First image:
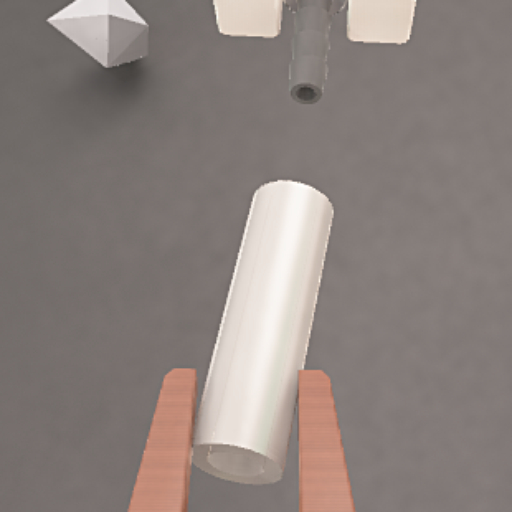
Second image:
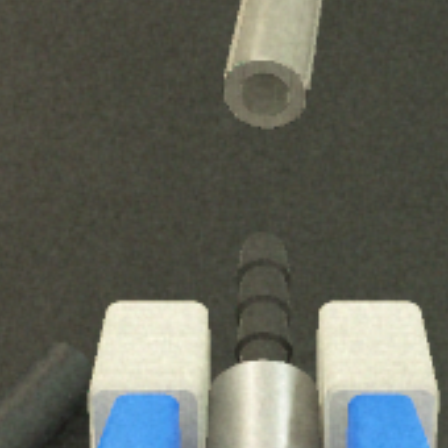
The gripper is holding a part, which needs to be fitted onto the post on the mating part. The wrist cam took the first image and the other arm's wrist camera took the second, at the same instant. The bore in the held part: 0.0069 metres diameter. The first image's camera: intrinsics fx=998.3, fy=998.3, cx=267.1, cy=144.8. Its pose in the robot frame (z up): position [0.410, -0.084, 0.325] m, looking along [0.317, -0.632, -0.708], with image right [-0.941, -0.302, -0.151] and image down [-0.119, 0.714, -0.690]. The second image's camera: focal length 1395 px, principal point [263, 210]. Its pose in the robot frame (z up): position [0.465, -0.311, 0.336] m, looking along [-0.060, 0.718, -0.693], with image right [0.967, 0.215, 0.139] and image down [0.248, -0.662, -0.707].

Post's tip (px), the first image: [306, 93]
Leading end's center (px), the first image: [293, 204]
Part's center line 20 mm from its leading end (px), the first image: [265, 328]
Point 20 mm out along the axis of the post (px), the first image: [297, 192]
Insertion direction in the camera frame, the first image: [0.09, -0.77, 0.64]
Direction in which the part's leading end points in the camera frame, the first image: [0.20, -0.76, 0.61]
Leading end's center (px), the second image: [264, 94]
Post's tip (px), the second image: [263, 247]
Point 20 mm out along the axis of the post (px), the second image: [263, 145]
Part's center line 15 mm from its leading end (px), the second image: [275, 33]
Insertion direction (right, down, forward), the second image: [0.00, 0.65, -0.76]
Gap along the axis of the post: 0.0255 m
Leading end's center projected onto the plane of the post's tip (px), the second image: [264, 220]
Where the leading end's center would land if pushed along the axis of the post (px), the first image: [305, 75]

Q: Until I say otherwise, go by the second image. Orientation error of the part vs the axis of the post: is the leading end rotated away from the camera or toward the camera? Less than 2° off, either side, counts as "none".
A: none

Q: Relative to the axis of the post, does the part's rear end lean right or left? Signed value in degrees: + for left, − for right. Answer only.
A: -6

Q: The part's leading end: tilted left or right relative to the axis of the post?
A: Left

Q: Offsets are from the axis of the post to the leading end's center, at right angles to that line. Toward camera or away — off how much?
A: 4.3 mm toward the camera.

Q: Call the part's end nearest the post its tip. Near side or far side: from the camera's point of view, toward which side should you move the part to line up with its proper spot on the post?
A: Far side
